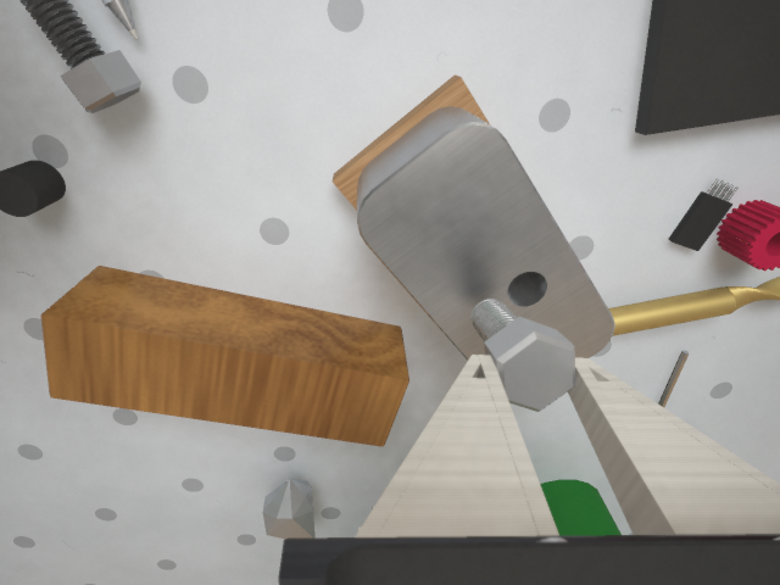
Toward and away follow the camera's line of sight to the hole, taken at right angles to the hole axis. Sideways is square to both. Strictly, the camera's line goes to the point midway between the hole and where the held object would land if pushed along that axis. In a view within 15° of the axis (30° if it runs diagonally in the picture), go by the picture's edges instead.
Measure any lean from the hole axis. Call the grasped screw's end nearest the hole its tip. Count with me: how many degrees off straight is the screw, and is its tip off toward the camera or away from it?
9 degrees, away from the camera.

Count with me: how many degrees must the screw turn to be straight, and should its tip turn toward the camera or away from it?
9 degrees, toward the camera.

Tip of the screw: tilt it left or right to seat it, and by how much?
Right by 7°

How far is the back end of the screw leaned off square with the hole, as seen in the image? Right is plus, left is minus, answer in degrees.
7°

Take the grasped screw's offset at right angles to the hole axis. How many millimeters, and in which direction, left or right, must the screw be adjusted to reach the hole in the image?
14.8 mm, right

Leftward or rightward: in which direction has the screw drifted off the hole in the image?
Leftward

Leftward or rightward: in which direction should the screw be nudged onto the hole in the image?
Rightward
